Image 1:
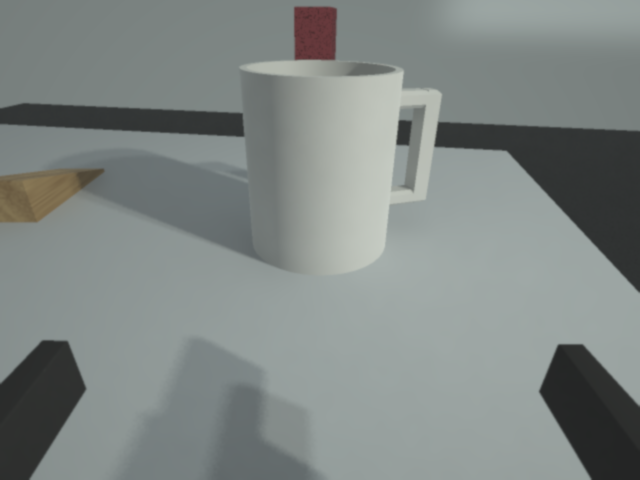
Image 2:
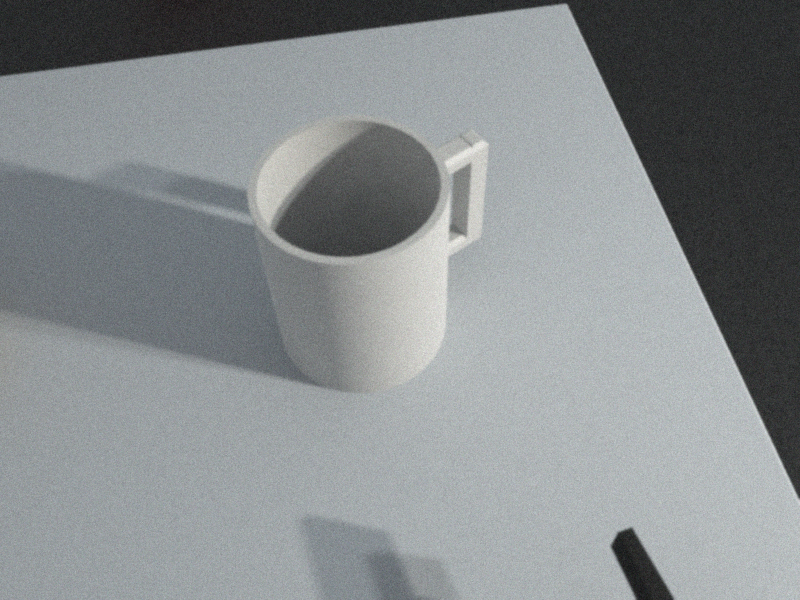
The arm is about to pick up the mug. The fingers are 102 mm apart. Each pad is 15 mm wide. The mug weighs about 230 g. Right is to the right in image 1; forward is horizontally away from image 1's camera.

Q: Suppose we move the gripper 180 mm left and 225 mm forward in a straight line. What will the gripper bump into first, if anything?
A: Nothing
